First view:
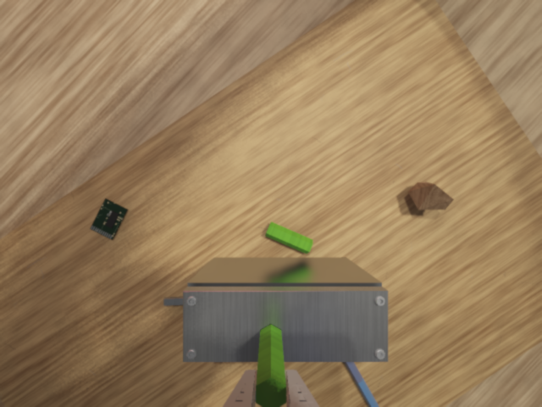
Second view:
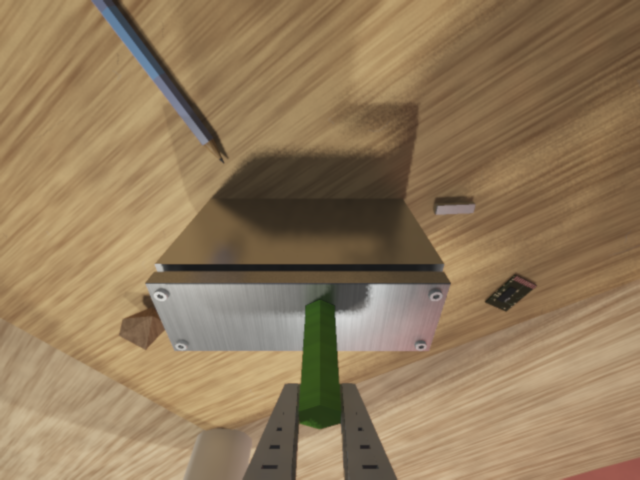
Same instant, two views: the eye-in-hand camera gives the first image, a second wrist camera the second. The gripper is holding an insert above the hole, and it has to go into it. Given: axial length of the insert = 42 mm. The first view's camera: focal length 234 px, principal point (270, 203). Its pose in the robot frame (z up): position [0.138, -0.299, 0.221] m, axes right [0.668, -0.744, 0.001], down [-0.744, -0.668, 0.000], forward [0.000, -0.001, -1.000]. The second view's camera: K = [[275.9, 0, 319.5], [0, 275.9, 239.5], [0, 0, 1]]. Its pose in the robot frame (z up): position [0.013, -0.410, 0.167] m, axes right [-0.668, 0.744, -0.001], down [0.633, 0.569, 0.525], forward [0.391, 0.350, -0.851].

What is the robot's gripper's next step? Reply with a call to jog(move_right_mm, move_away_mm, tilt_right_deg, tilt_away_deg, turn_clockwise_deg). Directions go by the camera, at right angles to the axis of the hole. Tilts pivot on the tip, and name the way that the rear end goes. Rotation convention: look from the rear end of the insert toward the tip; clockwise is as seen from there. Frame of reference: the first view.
jog(0.0, 0.0, 0, 0, 0)
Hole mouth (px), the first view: (270, 336)
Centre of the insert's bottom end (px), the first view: (270, 336)
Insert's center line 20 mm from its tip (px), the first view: (270, 358)
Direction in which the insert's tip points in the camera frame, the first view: [0.00, 0.00, 1.00]
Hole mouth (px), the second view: (320, 311)
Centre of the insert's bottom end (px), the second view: (320, 311)
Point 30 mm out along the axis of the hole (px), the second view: (320, 378)
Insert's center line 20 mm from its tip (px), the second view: (320, 352)
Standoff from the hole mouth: 0 mm
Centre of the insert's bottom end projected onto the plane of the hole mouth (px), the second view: (320, 311)
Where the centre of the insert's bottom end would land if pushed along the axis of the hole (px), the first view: (270, 336)
